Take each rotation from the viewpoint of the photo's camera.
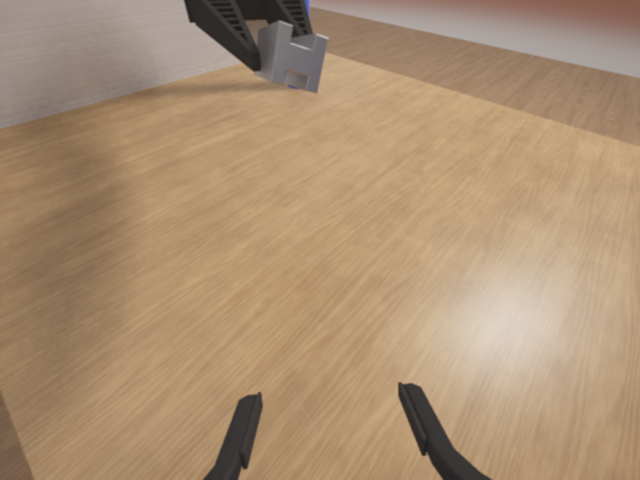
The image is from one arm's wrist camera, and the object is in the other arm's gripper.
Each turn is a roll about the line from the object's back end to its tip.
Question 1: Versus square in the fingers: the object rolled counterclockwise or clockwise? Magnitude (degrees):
18° clockwise
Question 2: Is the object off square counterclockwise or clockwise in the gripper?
Clockwise
